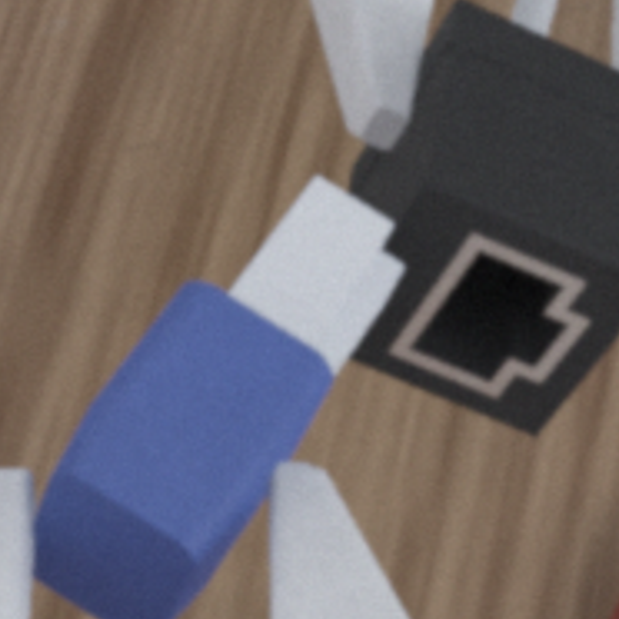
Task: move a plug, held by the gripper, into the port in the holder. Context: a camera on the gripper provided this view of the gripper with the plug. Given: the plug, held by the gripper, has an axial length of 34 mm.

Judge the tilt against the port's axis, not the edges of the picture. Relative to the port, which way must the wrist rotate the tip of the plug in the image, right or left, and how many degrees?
Left, 19 degrees
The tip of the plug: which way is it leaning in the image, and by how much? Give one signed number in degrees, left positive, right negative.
-19°
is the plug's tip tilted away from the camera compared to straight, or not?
no
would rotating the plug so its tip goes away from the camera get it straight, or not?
yes
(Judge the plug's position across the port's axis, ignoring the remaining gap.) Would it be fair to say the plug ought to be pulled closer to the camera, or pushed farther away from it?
pushed
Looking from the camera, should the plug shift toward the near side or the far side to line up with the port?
Far side
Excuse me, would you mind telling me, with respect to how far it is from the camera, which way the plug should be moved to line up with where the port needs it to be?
Farther from the camera
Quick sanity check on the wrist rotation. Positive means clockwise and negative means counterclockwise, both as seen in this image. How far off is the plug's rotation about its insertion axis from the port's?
-4°
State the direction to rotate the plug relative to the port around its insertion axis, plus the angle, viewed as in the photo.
clockwise, 4°
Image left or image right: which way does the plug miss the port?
Image left
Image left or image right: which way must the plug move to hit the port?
Image right
